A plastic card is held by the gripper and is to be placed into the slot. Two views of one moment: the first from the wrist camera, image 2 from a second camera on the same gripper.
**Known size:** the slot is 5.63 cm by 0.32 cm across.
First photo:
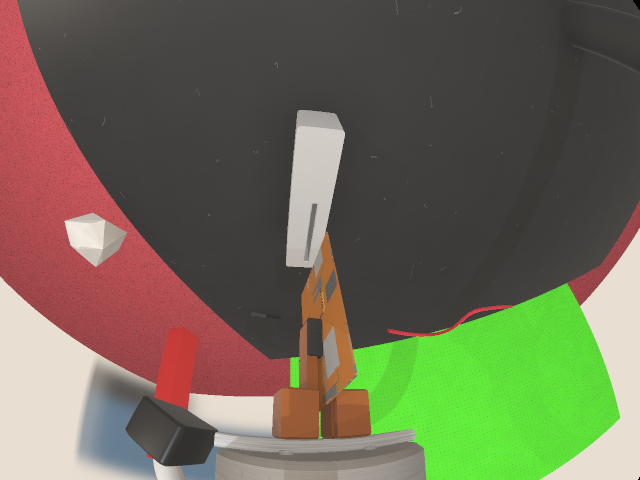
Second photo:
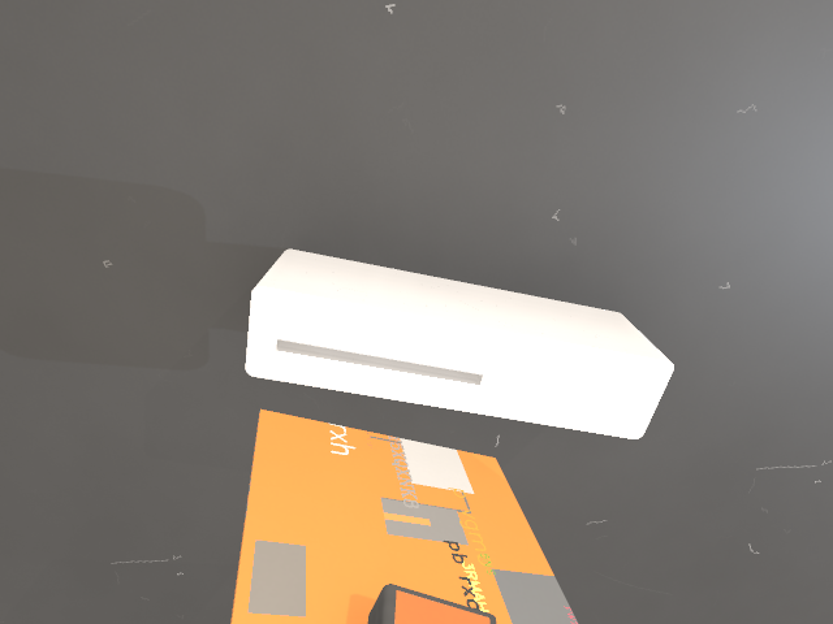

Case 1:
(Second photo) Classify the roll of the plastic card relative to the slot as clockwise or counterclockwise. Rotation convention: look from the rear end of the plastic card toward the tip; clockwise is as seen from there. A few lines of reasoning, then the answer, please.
Across its tip, its midline runs from [267, 411] to [489, 457]
Matched to the slot, that would run from [262, 431] to [496, 441]
So it's rolled about 11° clockwise
Final answer: clockwise
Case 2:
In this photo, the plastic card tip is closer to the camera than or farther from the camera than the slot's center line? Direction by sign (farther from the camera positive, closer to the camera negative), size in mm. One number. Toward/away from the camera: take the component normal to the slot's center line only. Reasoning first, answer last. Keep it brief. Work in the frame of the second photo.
The second photo: tip at [387, 436], slot at [381, 364]
The first photo: tip at [313, 267], slot at [310, 235]
Let g be the gap along the axis, d the offset away from the second photo's camera, and s the offset to the right in the second photo
s ≈ 2.7 mm
In the second photo it looks 15.4 mm out along the axis: 0.47 g + 0.88 d - 0.02 s = 15.4
In the first photo it looks 19.6 mm out along the axis: 0.69 g + 0.02 d - 0.73 s = 19.6
Solving: g = 31.2 mm, d = 0.9 mm
Final answer: +0.9
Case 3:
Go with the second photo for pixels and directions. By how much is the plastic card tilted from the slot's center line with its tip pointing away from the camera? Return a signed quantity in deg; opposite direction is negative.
-2
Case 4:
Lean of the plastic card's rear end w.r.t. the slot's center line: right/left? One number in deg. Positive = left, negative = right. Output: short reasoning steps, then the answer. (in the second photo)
Tip at [387, 436]
30 mm back along its center line: [413, 551]
If it were straight, that would be at [380, 549]
The difference has a component of 32.8 px right
At about 6.19 px/mm, that's 32.8 / 6.19 = 5.3 mm
Its rear end leans asin(5.3 / 30) = 10° that way, so its tip points left
Final answer: -10
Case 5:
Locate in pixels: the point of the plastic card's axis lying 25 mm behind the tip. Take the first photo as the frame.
[316, 296]
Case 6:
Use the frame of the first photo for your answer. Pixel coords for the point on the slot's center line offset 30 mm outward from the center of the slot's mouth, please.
[311, 268]
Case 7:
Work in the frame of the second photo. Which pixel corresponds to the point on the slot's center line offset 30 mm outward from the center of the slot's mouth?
[375, 429]
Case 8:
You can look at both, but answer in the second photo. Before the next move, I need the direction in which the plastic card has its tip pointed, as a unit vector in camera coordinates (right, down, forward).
[-0.20, -0.44, 0.88]
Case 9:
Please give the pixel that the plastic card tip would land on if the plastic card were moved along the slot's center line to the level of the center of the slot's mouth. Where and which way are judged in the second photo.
[390, 367]
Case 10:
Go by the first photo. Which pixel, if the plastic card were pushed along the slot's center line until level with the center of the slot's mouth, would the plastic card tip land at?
[311, 233]
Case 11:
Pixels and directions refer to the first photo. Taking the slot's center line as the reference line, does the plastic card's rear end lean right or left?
right
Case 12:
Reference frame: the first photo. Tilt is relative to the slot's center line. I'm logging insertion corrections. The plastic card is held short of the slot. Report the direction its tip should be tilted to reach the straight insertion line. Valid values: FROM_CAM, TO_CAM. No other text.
TO_CAM
